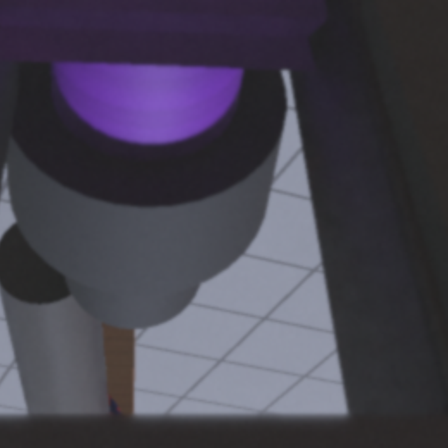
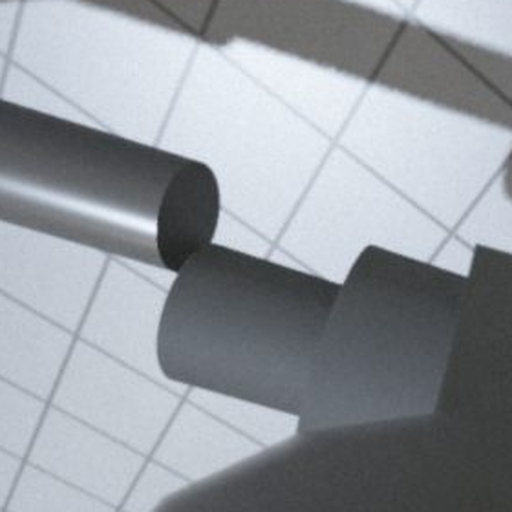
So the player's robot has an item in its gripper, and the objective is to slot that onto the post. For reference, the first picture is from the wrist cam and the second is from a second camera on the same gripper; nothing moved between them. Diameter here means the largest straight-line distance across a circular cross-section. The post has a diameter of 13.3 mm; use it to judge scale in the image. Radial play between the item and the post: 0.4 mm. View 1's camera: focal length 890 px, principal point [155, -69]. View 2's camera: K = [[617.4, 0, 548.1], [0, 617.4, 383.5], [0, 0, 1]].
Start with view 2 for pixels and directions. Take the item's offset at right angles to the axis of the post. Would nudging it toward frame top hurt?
No
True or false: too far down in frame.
True
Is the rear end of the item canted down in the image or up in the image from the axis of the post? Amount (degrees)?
down, 1 degree
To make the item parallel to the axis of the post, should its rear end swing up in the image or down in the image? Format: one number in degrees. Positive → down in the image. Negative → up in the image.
-1
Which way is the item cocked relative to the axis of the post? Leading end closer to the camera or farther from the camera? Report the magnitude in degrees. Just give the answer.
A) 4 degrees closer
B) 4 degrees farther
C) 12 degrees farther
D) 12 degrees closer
A
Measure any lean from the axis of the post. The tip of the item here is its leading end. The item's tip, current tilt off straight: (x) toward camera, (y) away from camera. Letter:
x
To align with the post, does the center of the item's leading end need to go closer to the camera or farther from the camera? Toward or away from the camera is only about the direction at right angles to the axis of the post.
closer
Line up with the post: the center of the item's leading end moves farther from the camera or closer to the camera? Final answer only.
closer
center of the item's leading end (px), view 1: [133, 263]
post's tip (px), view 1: [44, 255]
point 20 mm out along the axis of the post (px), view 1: [30, 165]
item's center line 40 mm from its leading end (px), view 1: [148, 40]
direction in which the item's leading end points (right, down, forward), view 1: [-0.05, 0.79, 0.61]
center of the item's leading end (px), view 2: [194, 311]
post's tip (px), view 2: [190, 218]
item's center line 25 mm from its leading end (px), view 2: [390, 371]
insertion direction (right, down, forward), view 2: [-0.95, -0.28, -0.09]
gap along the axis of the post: 1 mm
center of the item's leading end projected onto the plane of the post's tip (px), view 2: [186, 309]
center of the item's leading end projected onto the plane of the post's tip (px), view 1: [133, 267]
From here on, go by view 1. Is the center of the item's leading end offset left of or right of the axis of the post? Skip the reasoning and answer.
right
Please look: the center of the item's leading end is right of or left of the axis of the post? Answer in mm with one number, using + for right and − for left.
11
